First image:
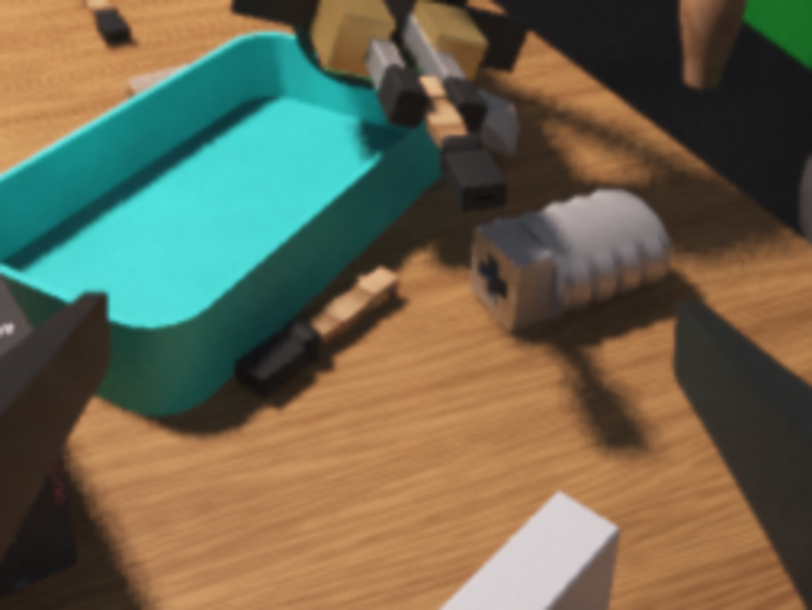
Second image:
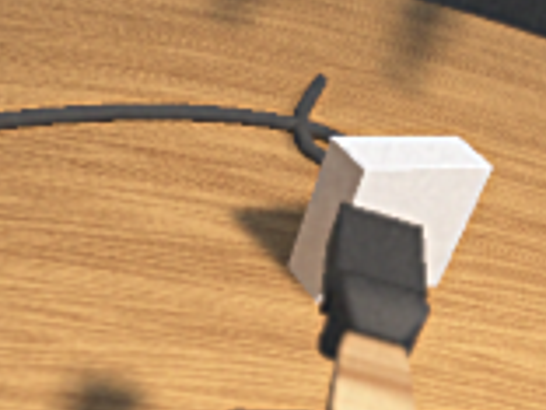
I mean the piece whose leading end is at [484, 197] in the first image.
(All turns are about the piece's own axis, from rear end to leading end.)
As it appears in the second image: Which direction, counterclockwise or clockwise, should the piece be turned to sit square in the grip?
Counterclockwise
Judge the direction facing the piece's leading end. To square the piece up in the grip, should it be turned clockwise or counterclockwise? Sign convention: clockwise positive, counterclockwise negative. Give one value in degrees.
17
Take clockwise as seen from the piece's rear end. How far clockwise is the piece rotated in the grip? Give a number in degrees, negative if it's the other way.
17
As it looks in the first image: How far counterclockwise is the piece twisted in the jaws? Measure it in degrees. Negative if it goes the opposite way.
17
